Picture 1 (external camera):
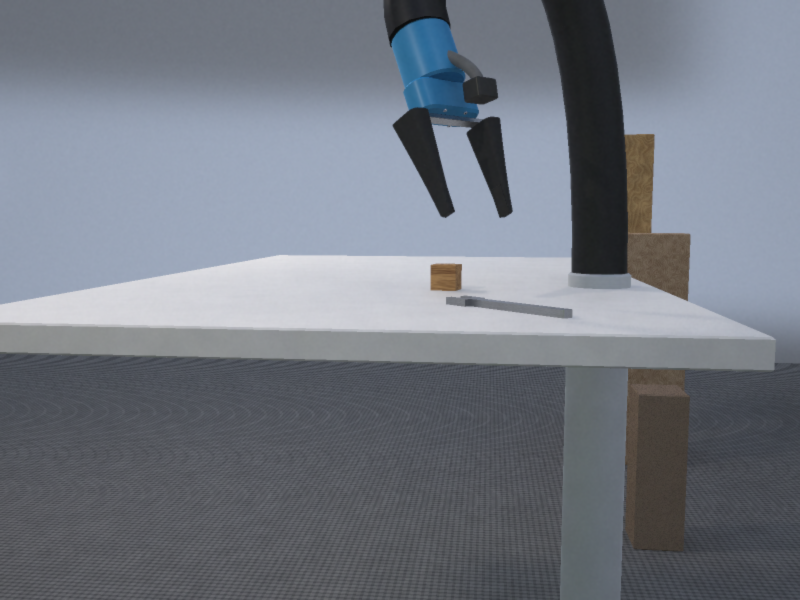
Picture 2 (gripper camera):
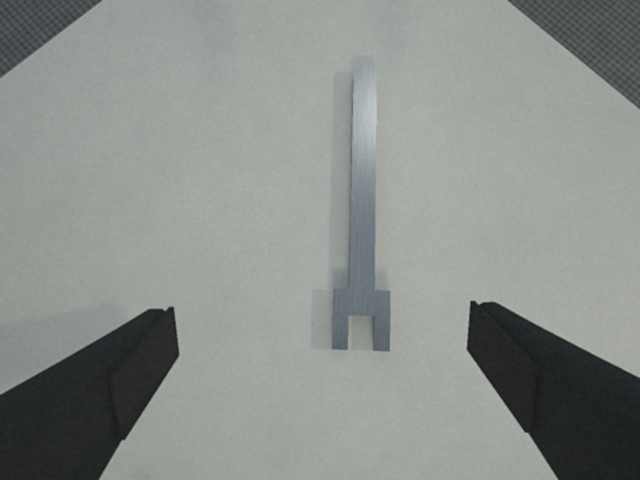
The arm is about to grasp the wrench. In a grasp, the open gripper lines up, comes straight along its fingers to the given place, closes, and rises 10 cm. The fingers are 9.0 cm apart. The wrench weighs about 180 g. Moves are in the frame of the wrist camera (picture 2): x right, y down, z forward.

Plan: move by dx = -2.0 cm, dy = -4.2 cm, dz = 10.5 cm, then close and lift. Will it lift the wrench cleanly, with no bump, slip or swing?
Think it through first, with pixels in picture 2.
Open fingertips: [208, 215] and [365, 212]
Their height above the table: 0.8 cm
Way in: a finger hits the wrench at [368, 227].
Answer: No.

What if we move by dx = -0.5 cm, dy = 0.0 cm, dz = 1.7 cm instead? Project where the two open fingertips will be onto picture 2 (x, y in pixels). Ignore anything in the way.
[179, 320] and [435, 315]

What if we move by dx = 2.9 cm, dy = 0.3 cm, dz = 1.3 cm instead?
[274, 331] and [538, 326]

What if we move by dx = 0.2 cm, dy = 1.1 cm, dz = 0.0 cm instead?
[183, 367] and [474, 361]

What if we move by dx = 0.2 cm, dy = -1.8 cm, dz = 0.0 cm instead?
[185, 273] and [475, 268]
